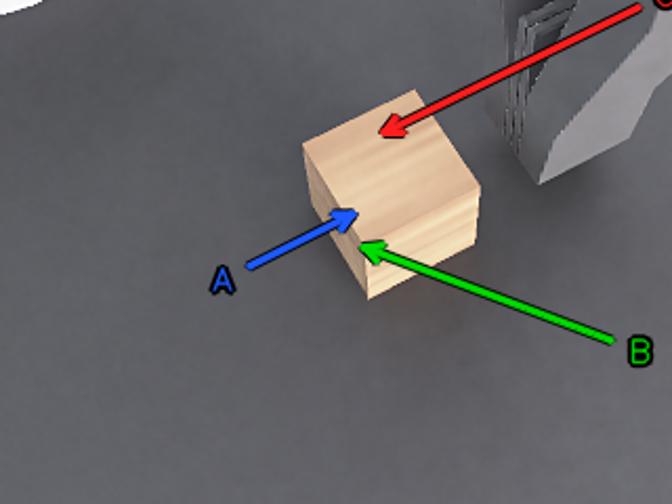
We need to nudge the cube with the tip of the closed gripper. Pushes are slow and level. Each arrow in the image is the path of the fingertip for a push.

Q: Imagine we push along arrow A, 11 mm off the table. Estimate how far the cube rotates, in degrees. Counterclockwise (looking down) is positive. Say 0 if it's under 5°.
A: 0

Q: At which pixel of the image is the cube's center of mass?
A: (391, 195)

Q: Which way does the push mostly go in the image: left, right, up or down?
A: right

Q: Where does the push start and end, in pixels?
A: From (249, 266) to (352, 214)
